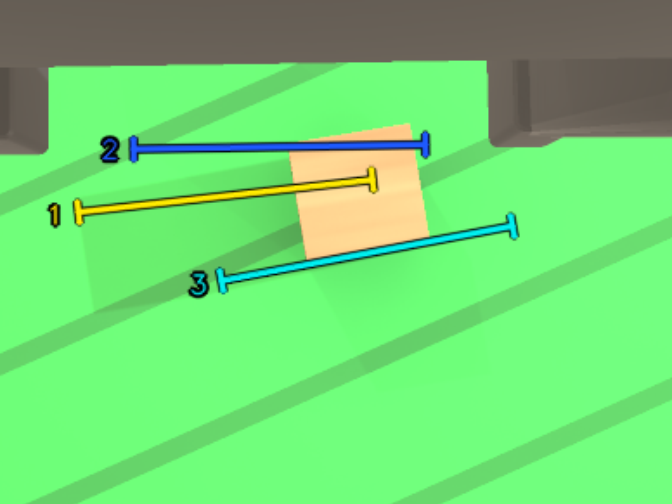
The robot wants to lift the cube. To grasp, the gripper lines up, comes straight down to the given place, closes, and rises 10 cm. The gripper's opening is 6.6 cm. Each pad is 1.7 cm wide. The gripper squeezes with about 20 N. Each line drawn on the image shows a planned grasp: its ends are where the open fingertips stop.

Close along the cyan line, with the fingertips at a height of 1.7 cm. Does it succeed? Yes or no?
Yes
